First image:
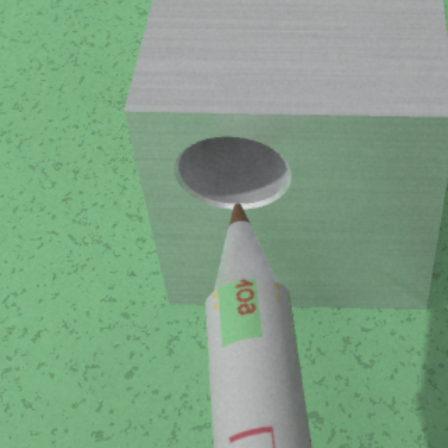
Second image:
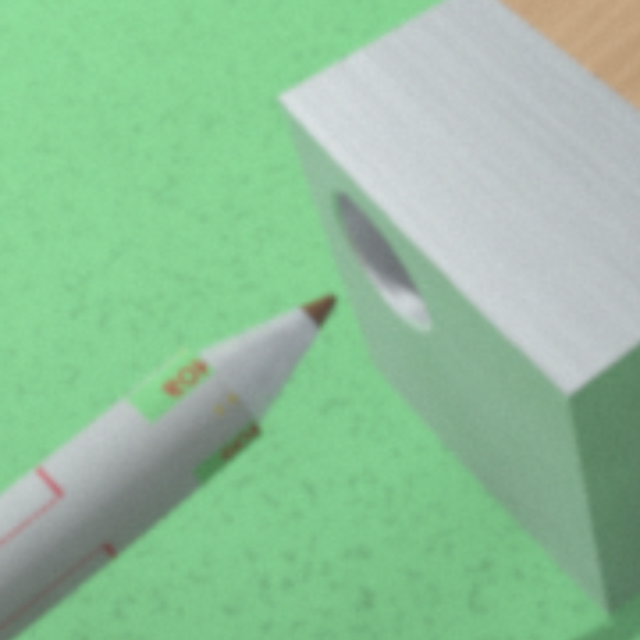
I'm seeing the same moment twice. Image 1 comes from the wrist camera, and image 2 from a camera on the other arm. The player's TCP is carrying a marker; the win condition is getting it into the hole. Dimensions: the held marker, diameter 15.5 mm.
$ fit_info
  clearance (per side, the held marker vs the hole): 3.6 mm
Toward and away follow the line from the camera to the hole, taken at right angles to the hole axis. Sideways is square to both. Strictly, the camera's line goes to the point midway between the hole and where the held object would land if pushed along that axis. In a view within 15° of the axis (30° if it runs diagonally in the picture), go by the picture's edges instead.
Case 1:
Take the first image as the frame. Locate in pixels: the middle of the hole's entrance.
(232, 174)
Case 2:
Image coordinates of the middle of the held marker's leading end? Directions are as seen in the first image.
(237, 205)
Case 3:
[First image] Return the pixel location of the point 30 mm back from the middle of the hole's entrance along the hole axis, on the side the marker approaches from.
(216, 308)
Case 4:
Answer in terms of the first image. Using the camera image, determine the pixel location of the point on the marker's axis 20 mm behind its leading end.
(247, 296)
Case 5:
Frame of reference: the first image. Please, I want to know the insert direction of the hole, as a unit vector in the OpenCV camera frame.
[0.02, -0.68, 0.74]
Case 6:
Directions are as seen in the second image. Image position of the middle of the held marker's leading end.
(334, 296)
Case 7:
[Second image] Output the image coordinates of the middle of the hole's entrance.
(378, 261)
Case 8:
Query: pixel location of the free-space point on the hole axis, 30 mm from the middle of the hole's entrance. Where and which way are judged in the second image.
(198, 372)
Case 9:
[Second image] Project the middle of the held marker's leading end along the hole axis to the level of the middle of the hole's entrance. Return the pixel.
(384, 265)
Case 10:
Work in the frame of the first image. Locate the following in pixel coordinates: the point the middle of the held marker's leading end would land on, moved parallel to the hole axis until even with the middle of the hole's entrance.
(241, 171)
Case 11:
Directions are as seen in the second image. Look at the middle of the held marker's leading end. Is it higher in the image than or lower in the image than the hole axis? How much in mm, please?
0.9 mm lower
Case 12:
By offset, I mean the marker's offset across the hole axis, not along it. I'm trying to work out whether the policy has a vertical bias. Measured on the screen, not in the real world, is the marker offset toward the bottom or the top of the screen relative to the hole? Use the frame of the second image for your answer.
Bottom
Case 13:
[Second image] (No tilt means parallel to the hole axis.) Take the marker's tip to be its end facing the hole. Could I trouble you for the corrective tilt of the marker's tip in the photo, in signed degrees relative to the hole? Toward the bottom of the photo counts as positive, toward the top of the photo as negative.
+8.5°
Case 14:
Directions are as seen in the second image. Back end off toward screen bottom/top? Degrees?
Toward screen bottom, 8.5°
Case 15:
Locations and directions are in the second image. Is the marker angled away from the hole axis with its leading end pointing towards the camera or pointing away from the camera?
away
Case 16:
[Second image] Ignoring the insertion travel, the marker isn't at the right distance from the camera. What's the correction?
Move it farther from the camera.
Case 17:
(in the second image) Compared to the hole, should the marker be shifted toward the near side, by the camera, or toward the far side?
Toward the far side, 1.9 mm.
